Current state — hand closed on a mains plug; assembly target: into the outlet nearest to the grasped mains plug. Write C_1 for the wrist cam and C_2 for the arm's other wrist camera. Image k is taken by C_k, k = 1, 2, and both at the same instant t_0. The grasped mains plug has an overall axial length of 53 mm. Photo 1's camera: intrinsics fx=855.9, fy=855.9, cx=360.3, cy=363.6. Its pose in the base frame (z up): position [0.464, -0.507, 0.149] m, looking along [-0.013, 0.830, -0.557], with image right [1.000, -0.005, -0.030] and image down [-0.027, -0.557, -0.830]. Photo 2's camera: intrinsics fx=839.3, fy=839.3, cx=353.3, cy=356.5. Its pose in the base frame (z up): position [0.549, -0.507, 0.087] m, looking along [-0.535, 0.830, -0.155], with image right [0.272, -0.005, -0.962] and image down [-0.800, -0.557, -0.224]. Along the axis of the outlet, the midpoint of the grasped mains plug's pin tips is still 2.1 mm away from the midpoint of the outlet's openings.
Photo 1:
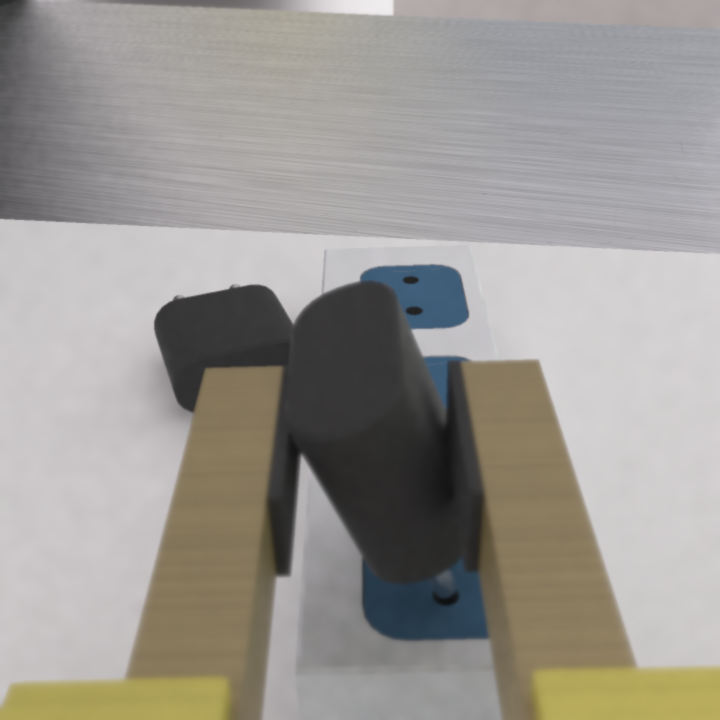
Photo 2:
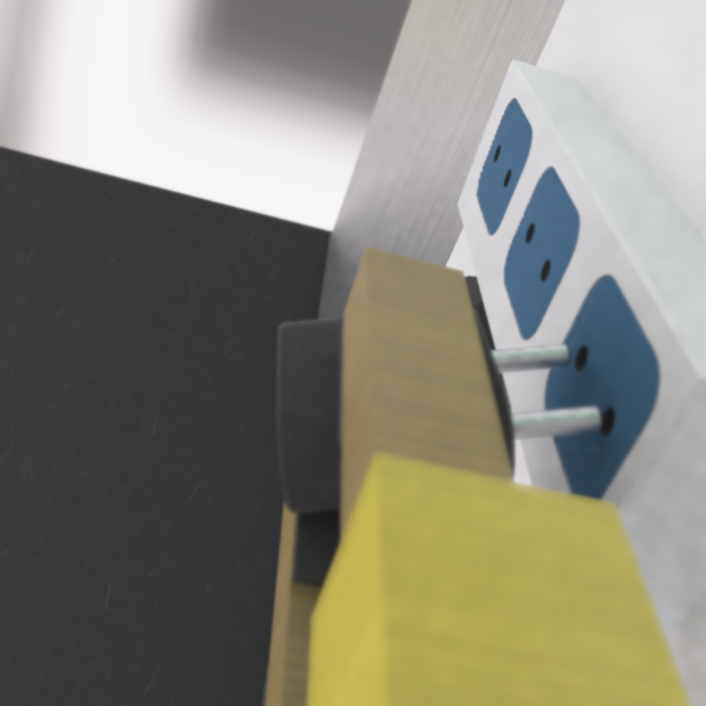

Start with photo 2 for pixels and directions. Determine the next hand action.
Tilt the mains plug's tail end 18° toward the top of the picture and 7° nearer to the camera, pivoting on its tip. Then push it straight in.
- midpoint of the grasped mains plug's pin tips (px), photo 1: (441, 550)
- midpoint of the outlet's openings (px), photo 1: (441, 558)
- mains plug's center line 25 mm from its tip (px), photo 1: (399, 465)
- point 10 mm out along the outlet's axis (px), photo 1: (442, 521)
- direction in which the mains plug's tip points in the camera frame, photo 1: [0.36, 0.74, 0.57]
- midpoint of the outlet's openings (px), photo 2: (593, 388)
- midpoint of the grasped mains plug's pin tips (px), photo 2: (582, 385)
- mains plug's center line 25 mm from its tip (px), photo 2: (441, 398)
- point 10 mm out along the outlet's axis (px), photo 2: (541, 375)
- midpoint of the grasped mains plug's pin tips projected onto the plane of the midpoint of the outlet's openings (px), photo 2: (593, 387)
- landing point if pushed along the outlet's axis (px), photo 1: (441, 557)
